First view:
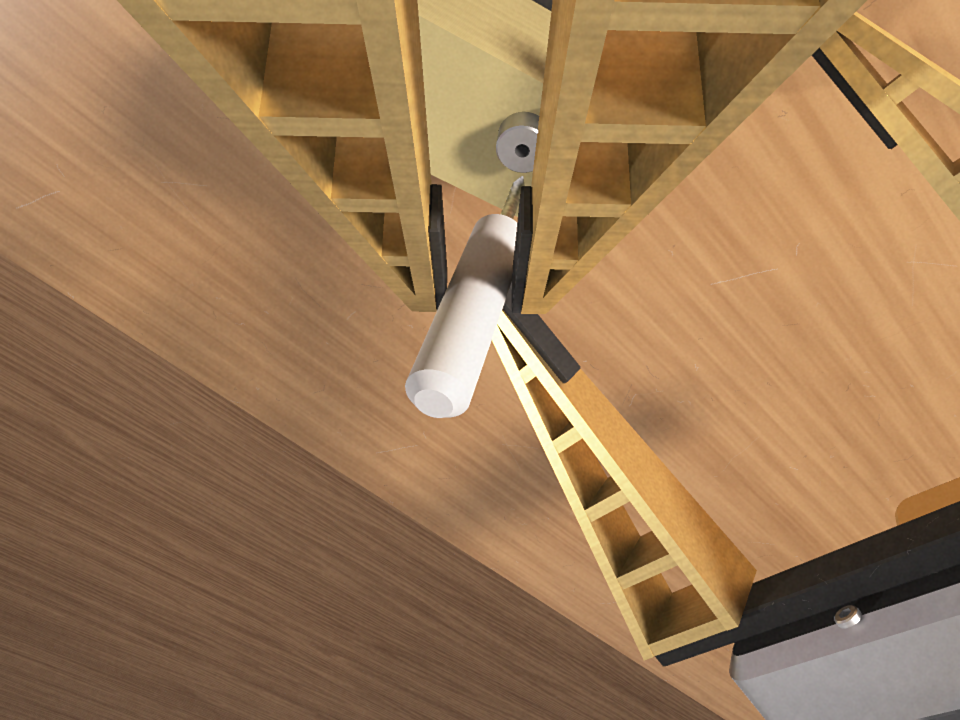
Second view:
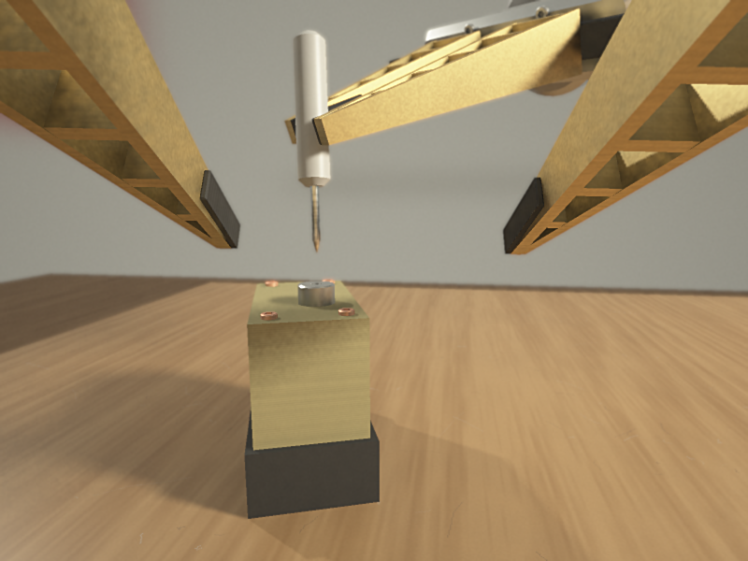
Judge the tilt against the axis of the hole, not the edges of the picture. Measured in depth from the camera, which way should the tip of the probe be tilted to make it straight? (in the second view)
Away from the camera
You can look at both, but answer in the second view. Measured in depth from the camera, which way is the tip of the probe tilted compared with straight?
Toward the camera
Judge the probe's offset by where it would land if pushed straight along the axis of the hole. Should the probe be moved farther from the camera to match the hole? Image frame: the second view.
Yes
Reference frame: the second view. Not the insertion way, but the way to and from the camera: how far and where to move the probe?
0.7 mm farther from the camera
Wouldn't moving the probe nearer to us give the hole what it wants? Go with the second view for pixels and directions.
No
